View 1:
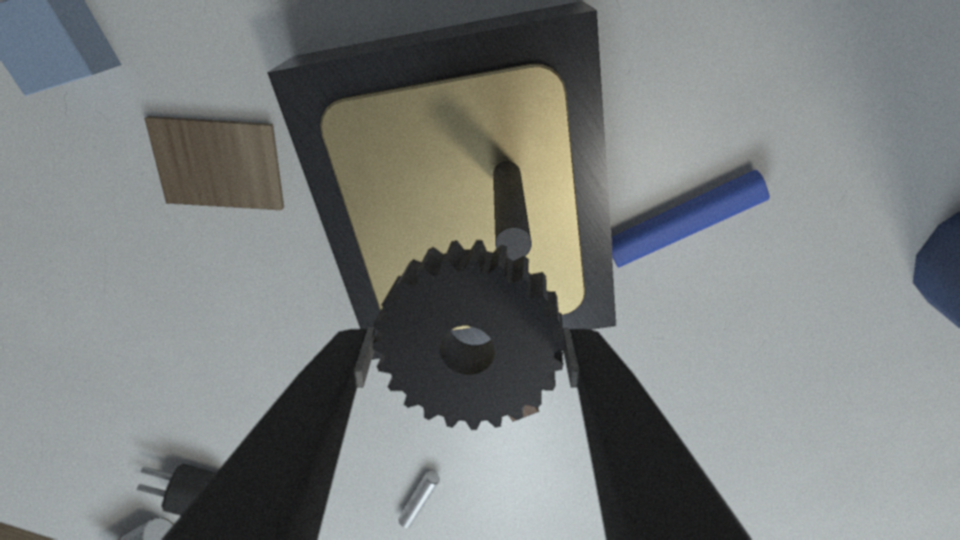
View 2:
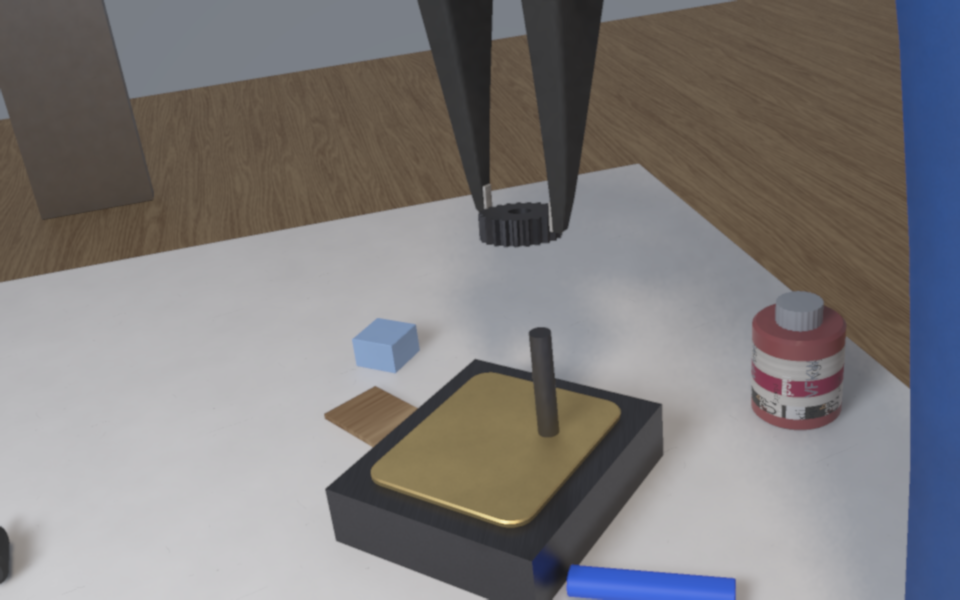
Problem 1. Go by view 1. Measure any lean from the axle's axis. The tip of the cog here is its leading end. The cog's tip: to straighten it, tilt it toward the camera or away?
Toward, by 8.7°.
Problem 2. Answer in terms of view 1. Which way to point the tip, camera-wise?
Toward the camera.
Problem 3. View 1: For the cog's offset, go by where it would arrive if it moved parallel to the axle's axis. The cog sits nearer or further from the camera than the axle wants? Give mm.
Nearer, 5.7 mm.
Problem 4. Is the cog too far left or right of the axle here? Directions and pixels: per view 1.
left
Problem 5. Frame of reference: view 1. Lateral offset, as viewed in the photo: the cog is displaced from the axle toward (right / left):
Left
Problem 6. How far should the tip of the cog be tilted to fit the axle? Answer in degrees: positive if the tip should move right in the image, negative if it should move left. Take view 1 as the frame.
-4.5°
